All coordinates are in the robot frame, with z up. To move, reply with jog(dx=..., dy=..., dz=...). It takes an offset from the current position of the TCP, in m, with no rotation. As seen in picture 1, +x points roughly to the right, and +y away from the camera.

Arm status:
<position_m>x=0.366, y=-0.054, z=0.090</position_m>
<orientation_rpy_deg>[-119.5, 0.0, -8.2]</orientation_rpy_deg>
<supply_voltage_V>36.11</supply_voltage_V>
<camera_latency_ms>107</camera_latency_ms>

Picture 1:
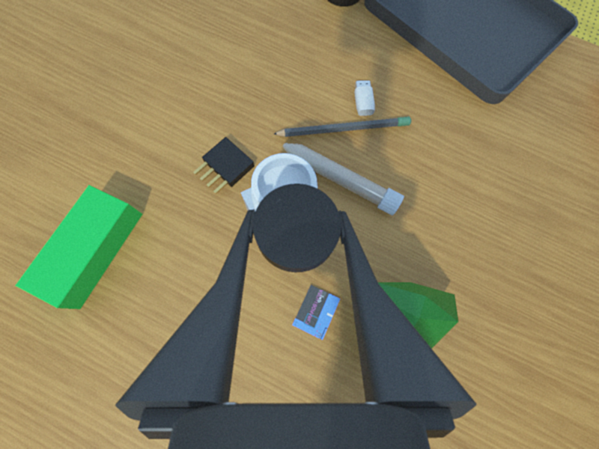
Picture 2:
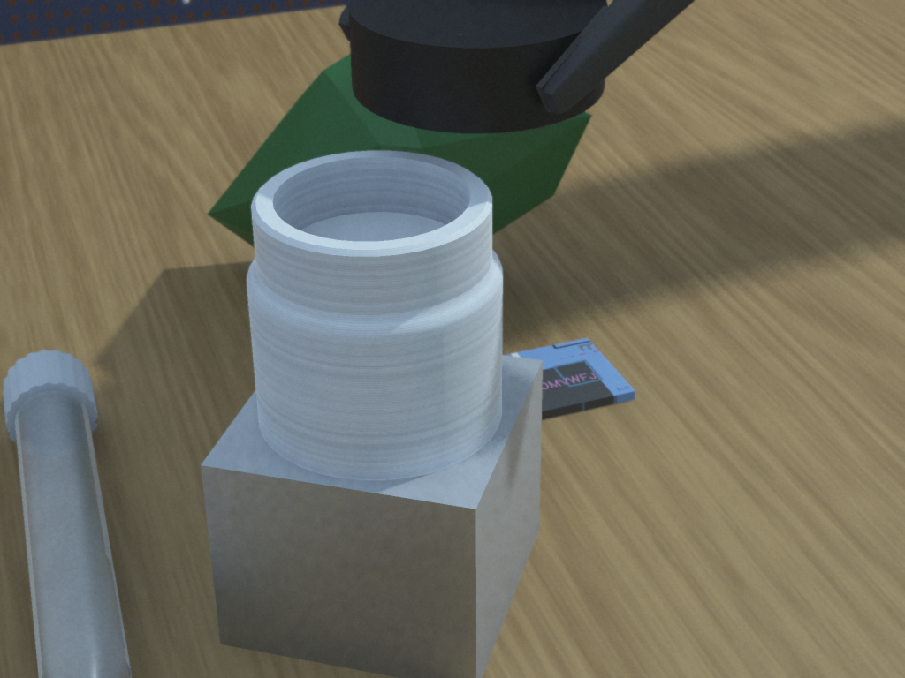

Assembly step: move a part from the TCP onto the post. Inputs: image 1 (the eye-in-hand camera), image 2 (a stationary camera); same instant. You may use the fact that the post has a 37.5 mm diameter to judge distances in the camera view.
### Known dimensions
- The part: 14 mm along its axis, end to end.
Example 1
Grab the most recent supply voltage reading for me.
36.11 V
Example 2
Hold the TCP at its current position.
jog(dx=0.000, dy=0.000, dz=0.000)
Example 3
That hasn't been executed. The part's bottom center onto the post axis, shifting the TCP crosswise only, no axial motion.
jog(dx=-0.002, dy=0.032, dz=0.000)
